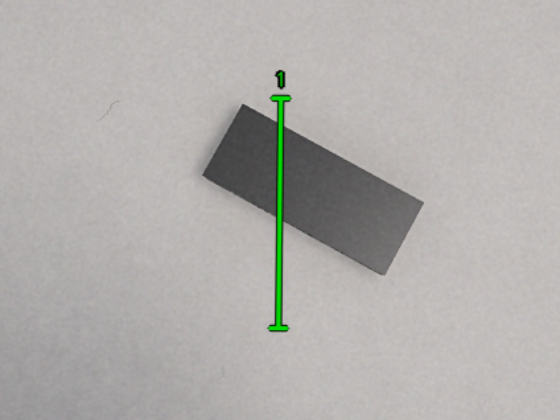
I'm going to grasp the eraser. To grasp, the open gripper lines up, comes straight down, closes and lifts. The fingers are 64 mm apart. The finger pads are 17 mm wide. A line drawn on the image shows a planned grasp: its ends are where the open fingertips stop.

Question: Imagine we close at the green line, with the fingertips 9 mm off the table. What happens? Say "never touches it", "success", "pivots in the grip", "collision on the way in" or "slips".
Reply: success
